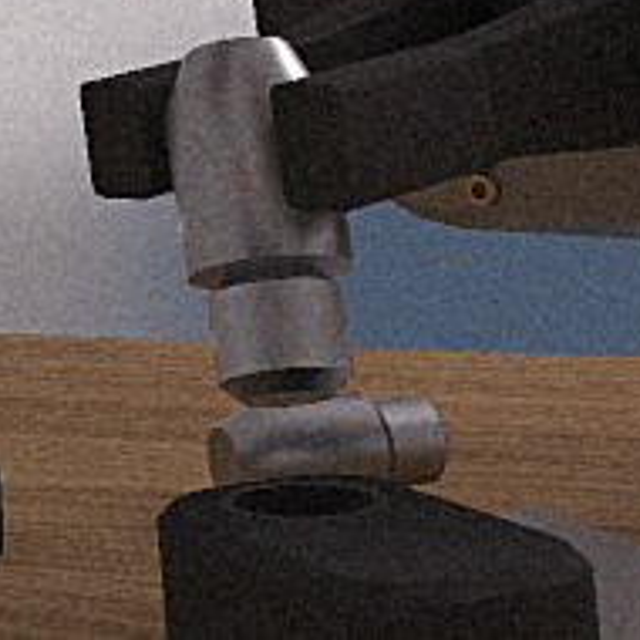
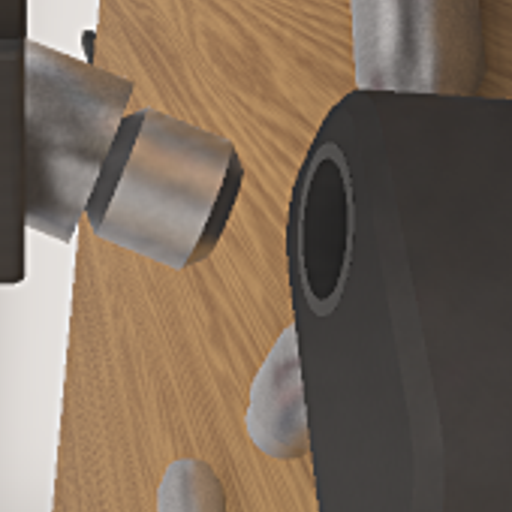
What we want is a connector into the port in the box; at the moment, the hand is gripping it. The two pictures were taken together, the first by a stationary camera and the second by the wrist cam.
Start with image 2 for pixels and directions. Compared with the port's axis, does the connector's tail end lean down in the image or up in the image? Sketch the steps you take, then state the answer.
Leading end at (223, 213)
20 mm back along its center line: (50, 141)
If it were straight, that would be at (36, 201)
The difference has a component of 61.1 px up in the image
At about 9.38 px/mm, that's 61.1 / 9.38 = 6.5 mm
Its tail end leans asin(6.5 / 20) = 19° that way, so its leading end points down in the image
Answer: Up

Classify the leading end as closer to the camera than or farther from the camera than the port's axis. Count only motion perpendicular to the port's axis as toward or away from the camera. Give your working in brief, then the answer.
Image 2: leading end at (223, 213), port at (324, 229)
Image 1: leading end at (289, 399), port at (303, 500)
Let g be the gap along the axis, d the offset away from image 2's camera, and s the offset downward in image 2
s ≈ -1.0 mm
In image 2 it looks 10.4 mm out along the axis: 0.95 g + 0.3 d = 10.4
In image 1 it looks -0.6 mm across the axis (right is positive): -1.0 d - 0.05 s = -0.6
Solving: g = 10.7 mm, d = 0.6 mm
Answer: Farther

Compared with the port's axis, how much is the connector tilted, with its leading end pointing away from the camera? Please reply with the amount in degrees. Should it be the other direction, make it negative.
-5
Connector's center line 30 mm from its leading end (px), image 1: (249, 134)
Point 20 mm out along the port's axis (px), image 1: (287, 315)
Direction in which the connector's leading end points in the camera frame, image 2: [0.92, 0.38, -0.05]
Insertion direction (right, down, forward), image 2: [1.00, 0.06, 0.05]
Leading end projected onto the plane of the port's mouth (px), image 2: (322, 219)
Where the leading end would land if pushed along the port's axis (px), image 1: (298, 498)

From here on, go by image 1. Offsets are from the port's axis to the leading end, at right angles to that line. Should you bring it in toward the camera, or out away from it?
In toward the camera

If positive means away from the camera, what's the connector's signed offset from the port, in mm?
+1.0 mm
